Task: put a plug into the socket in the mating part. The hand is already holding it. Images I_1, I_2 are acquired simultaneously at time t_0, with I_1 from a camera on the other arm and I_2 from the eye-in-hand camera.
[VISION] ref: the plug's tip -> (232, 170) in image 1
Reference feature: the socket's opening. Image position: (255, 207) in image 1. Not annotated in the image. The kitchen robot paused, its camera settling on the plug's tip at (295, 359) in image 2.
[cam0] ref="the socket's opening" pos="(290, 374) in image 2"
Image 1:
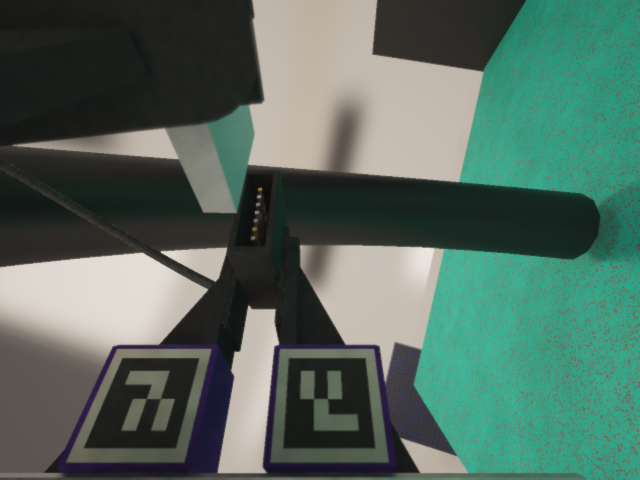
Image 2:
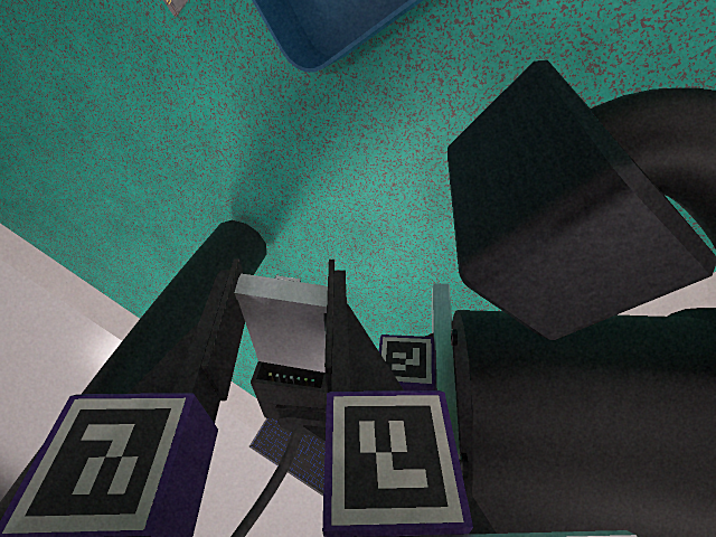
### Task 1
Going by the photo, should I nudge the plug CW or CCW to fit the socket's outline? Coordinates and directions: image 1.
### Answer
Nudge it 2° CCW.
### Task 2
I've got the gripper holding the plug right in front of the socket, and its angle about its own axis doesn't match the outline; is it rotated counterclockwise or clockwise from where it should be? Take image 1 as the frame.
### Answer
It's rotated 2° clockwise from where it should be.
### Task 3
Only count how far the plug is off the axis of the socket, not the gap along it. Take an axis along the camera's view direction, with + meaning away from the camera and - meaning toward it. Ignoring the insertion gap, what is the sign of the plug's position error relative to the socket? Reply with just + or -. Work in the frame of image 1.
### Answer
-
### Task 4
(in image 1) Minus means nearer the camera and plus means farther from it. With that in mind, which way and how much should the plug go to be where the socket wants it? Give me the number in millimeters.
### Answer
+2.1 mm
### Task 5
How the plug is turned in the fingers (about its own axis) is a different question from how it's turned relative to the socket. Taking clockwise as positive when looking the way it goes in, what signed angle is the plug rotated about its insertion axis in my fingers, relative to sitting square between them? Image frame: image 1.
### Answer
11°
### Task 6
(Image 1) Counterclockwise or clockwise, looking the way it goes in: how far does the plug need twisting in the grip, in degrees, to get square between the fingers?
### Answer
counterclockwise, 11 degrees
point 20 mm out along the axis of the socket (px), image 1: (230, 105)
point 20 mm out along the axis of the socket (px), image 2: (281, 332)
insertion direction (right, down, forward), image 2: [-0.03, 0.69, 0.73]
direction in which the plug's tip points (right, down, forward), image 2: [-0.03, 0.69, 0.73]
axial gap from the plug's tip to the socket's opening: 11.2 mm
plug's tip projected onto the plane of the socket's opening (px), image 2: (299, 380)
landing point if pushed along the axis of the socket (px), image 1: (246, 218)
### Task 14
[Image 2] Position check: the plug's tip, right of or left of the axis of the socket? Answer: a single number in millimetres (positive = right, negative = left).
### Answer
+1.8
